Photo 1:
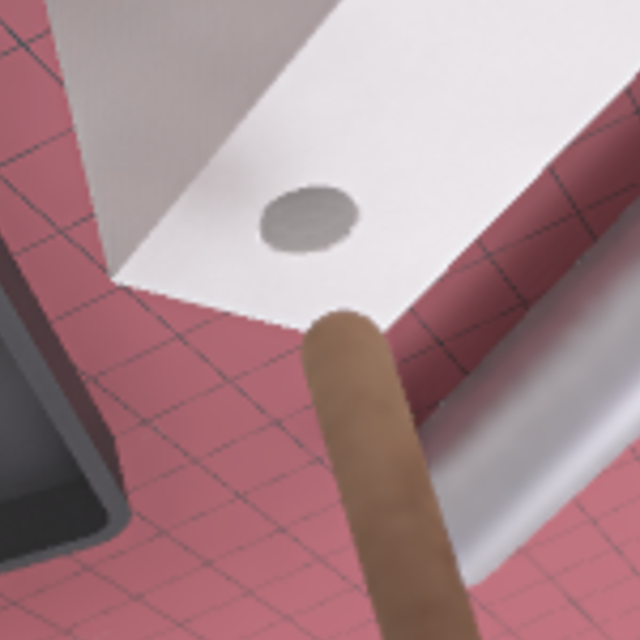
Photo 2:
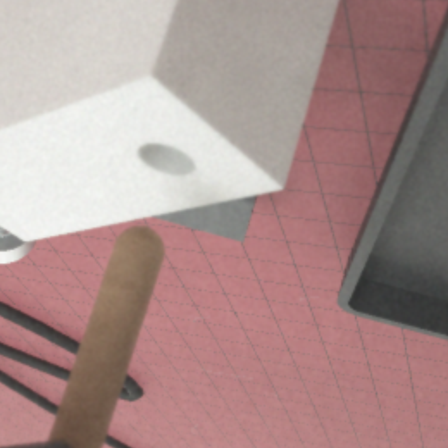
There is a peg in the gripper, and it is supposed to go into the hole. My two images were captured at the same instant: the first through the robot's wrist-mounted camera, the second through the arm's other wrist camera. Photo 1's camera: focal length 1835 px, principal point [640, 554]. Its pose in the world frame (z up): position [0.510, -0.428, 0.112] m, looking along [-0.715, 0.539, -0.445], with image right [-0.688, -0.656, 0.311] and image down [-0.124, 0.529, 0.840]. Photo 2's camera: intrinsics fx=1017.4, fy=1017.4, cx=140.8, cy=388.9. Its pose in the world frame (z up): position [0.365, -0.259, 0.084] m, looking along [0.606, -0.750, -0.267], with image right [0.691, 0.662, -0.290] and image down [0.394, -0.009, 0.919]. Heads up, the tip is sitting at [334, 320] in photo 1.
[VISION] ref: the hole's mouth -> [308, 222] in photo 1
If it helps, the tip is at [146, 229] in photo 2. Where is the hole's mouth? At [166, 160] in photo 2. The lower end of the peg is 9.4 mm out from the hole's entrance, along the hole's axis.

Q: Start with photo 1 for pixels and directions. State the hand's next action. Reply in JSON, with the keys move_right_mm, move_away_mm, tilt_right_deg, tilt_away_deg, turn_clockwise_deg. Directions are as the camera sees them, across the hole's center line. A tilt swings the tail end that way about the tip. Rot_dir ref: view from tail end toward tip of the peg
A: {"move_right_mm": 0.3, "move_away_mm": 0.4, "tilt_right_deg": 0, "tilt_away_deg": 0, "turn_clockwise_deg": 0}
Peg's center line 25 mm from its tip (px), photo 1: [426, 620]
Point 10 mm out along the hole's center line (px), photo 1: [341, 328]
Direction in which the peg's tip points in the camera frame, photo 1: [-0.31, -0.84, 0.44]
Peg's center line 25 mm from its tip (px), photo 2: [83, 418]
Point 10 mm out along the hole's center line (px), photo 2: [142, 231]
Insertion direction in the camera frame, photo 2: [0.29, -0.92, 0.27]
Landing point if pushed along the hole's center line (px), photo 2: [168, 162]
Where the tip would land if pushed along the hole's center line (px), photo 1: [304, 219]
